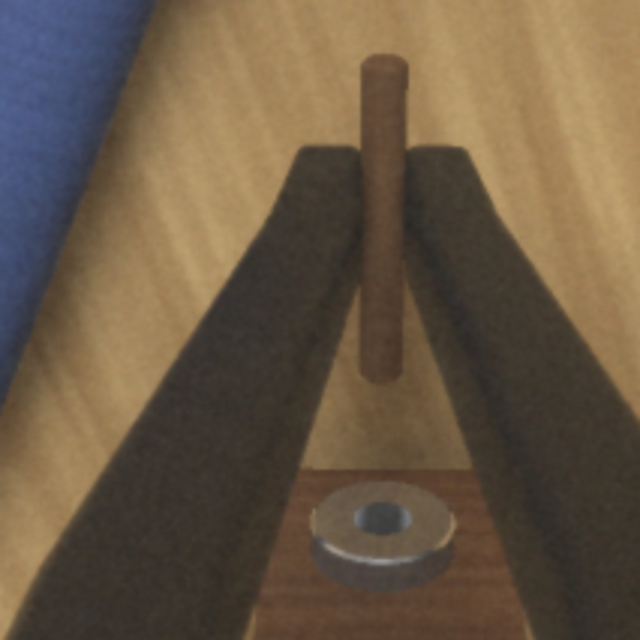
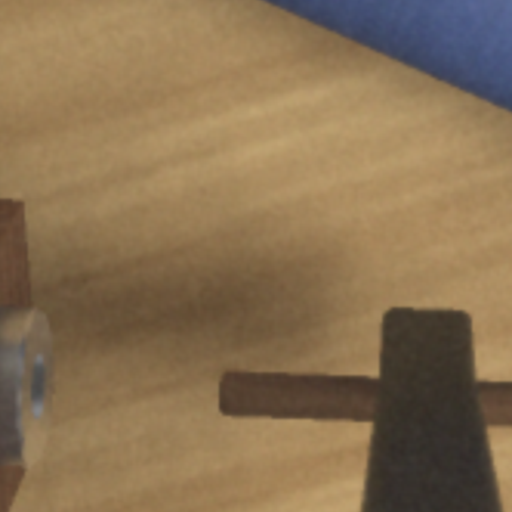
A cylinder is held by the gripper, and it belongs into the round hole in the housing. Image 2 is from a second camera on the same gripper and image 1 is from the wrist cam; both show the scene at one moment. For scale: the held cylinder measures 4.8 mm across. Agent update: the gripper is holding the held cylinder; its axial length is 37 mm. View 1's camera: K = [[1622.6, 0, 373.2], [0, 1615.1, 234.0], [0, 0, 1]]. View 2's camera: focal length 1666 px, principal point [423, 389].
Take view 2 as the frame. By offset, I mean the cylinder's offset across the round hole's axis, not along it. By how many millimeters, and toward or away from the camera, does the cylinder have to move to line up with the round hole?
1 mm away from the camera.
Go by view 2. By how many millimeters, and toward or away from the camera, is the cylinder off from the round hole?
1 mm toward the camera.
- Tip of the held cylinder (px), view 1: [380, 375]
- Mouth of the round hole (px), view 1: [382, 518]
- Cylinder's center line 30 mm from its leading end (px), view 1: [384, 120]
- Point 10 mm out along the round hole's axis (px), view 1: [383, 444]
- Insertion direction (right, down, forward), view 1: [-0.01, 0.91, 0.41]
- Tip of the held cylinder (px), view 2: [220, 393]
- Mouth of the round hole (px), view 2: [38, 386]
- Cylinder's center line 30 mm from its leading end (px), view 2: [505, 404]
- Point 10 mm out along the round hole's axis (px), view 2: [133, 390]
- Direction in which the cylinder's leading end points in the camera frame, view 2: [-1.00, -0.04, -0.02]
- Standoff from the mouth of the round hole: 19 mm
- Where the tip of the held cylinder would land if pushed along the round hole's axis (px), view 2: [36, 386]
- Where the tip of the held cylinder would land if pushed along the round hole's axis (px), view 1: [379, 522]
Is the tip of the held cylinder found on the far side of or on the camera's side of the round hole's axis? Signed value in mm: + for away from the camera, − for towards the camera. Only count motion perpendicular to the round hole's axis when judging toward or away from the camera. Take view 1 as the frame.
-1
